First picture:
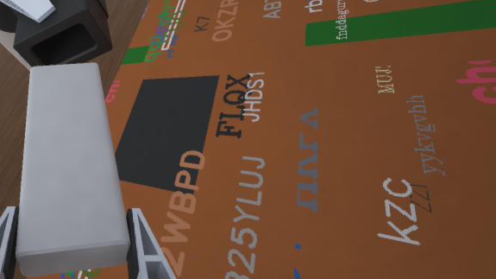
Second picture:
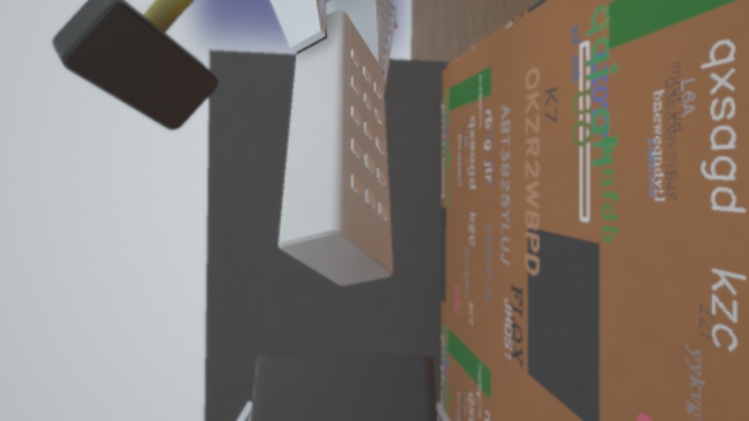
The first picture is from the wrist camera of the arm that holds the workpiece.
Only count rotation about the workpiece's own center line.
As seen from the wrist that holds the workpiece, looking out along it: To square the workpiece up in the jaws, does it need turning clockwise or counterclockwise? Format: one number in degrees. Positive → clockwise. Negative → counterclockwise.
3

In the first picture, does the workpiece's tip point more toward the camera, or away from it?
Away
